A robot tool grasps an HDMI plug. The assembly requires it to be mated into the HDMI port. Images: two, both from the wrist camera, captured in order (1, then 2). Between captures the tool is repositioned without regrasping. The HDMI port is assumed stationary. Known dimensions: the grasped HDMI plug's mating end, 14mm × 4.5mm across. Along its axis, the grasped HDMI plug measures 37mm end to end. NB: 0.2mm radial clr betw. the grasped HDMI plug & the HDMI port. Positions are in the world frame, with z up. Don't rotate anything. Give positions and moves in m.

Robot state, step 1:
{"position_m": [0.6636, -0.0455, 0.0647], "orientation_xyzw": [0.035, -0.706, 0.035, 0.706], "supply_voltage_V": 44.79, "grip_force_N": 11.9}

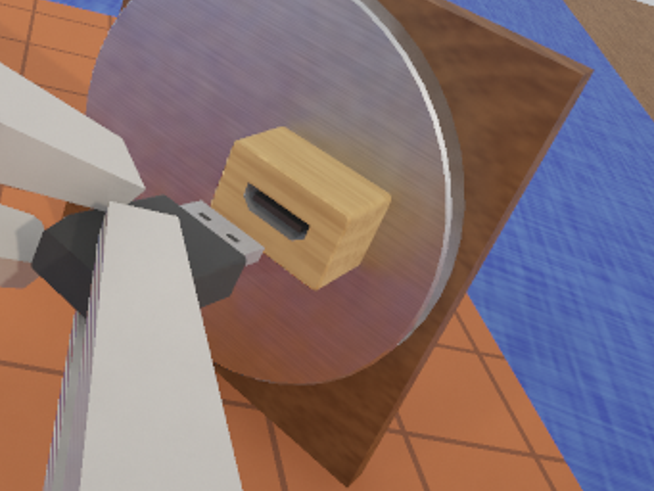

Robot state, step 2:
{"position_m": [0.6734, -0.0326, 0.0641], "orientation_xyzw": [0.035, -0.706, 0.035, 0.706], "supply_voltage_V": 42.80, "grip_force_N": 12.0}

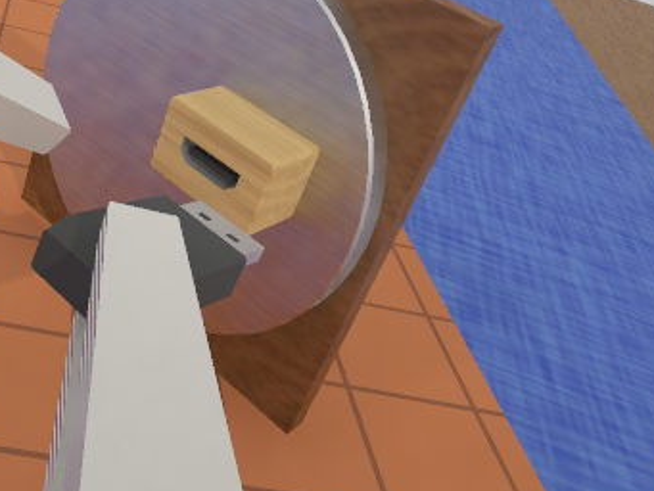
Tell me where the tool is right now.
[0.6734, -0.0326, 0.0641]

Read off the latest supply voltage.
42.80 V
